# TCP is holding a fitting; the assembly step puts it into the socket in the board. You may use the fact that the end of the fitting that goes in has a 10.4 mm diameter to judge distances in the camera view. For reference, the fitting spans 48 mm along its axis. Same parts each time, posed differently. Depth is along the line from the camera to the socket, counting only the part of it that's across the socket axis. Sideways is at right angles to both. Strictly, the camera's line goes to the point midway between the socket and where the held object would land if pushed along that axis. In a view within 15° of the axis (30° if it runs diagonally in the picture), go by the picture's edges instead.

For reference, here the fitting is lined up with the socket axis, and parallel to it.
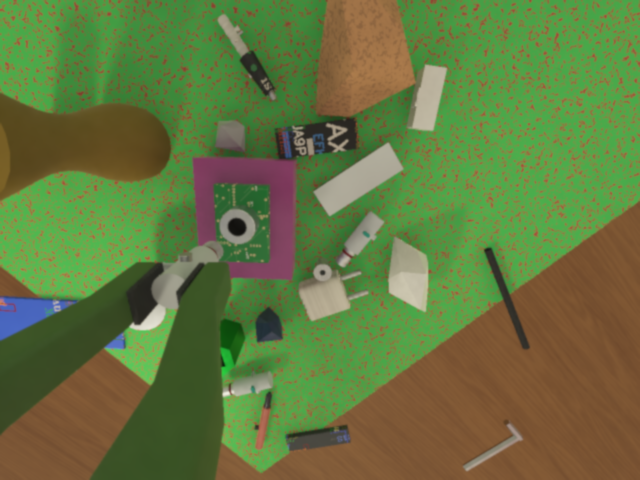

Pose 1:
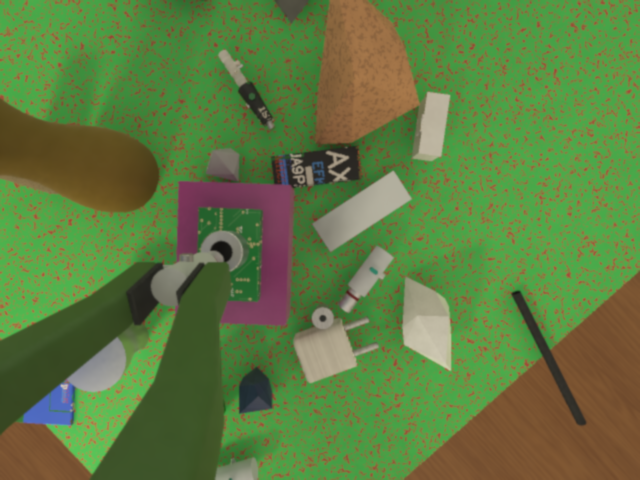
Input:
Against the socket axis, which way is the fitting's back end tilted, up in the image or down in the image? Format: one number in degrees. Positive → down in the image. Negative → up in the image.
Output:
+6.3

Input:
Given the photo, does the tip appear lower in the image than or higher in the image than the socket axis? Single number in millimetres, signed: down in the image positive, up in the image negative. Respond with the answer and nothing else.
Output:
+4

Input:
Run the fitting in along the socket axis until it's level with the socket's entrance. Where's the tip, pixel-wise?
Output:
x=221, y=258

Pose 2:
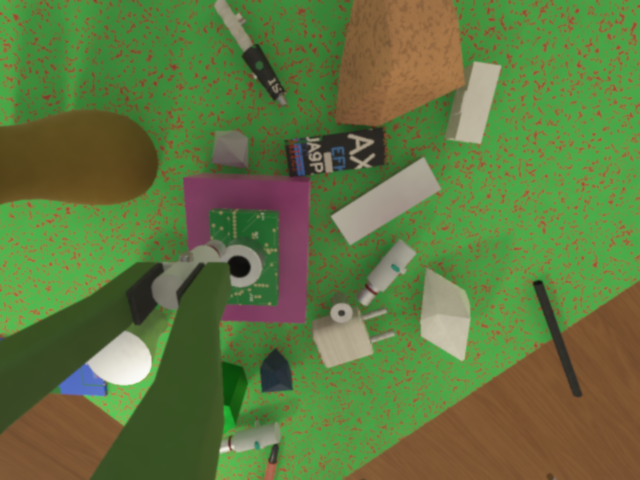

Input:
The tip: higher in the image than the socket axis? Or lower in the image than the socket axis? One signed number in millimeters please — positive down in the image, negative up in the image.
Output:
-10

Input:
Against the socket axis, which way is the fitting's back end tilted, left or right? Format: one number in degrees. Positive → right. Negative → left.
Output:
-2.2

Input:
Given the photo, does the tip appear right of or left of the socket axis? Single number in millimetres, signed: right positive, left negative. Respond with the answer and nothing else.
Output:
-10

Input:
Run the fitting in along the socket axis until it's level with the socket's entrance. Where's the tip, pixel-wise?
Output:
x=216, y=248

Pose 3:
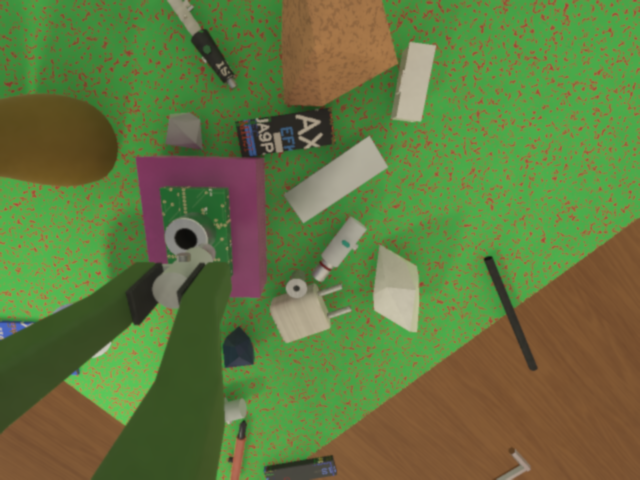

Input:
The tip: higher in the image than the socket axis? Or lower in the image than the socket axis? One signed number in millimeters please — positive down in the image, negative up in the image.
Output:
+3

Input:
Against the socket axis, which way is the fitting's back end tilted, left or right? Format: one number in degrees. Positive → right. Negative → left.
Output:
+5.7

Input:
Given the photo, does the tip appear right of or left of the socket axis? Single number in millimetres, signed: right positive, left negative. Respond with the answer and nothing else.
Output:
+15

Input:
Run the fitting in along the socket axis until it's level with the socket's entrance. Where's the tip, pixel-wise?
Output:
x=213, y=245

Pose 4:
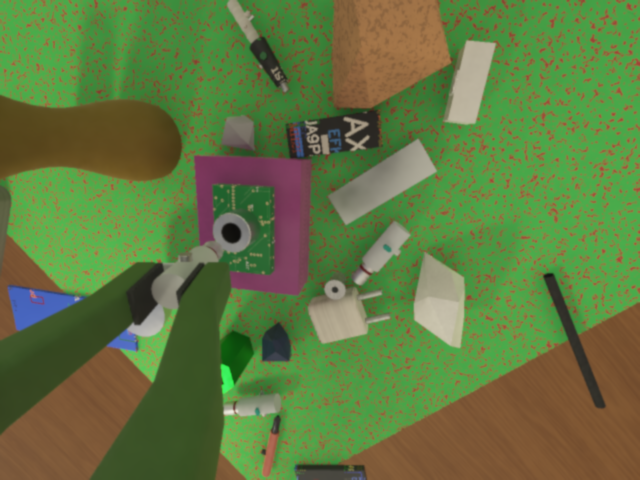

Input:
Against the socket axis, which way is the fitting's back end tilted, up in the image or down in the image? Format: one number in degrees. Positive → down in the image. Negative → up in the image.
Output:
+6.1

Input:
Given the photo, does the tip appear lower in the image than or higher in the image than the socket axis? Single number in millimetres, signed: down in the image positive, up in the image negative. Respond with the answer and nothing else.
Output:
+3

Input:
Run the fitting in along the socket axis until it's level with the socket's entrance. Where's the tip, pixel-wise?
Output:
x=234, y=238

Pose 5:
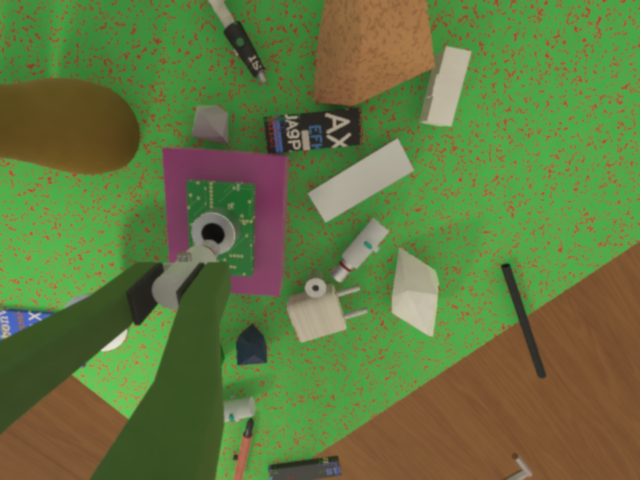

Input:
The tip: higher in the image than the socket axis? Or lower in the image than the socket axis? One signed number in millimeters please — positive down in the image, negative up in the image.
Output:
+5

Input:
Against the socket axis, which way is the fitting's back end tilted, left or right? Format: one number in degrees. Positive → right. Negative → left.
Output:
+1.8

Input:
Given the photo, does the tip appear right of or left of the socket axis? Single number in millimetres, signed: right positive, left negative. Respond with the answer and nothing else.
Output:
+1

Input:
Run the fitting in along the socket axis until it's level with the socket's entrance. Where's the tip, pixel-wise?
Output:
x=216, y=243

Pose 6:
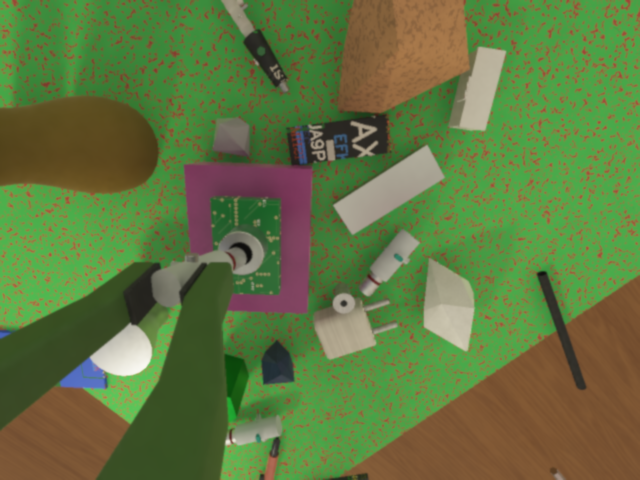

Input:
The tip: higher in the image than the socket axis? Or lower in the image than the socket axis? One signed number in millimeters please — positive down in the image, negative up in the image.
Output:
+1

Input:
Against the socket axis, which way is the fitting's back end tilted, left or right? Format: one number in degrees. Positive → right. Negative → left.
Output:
-17.9

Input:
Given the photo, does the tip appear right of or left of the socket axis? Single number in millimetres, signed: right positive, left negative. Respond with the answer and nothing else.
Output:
-1

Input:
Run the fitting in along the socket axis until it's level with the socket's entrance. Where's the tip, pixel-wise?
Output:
x=238, y=256

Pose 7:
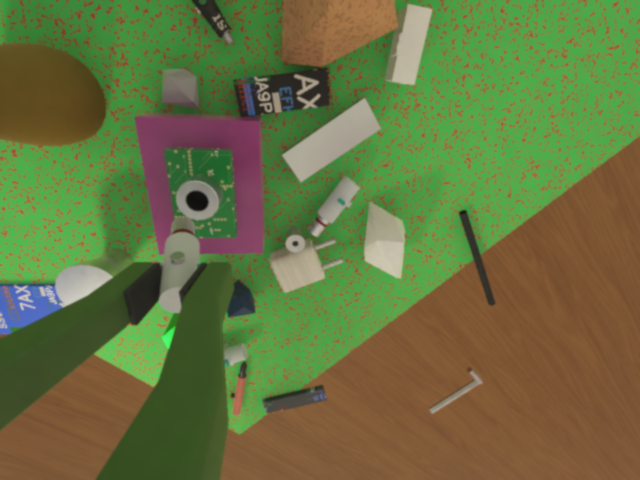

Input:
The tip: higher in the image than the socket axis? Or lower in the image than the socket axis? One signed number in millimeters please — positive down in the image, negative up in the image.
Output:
+2

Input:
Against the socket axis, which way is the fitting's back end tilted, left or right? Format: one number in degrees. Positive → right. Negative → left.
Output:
+10.3

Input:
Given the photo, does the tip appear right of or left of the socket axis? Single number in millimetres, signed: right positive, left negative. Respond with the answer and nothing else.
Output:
0

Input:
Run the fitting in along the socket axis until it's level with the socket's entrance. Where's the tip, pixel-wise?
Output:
x=198, y=204
